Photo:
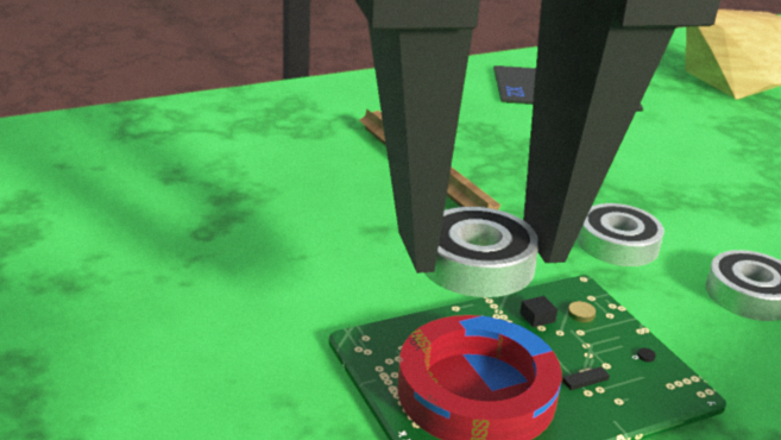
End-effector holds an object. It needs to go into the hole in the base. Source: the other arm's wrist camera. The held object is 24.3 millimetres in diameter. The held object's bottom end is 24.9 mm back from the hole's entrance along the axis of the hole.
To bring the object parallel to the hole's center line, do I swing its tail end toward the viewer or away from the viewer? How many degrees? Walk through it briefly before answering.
Leading end at (477, 264)
10 mm back along its center line: (481, 223)
If it were straight, that would be at (482, 223)
The difference has a component of 0.3 px away from the viewer
At about 2.43 px/mm, that's 0.3 / 2.43 = 0.1 mm
Its tail end leans asin(0.1 / 10) = 1° that way, so its leading end points toward the viewer
So: toward, 1 degree
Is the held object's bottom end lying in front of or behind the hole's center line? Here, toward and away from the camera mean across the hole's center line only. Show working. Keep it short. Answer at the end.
Leading end at (477, 264), hole at (480, 363)
Gap along the axis ≈ 24.9 mm
Pushed straight in, it lands at (464, 357)
Its miss has a component of 3.9 px away from the viewer
Scale that way ≈ 2.79 px/mm
Offset = 3.9 / 2.79 = 1.4 mm
So: behind
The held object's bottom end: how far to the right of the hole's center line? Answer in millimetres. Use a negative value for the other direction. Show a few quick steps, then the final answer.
Leading end at (477, 264), hole at (480, 363)
Gap along the axis ≈ 24.9 mm
Pushed straight in, it lands at (464, 357)
Its miss has a component of 16.5 px to the left
Scale that way ≈ 4.48 px/mm
Offset = 16.5 / 4.48 = 3.7 mm
So: -3.7
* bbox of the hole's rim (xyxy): [424, 329, 536, 401]
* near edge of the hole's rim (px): (476, 400)
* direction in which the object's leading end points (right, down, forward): [-0.05, 0.86, 0.50]
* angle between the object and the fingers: 1 degree
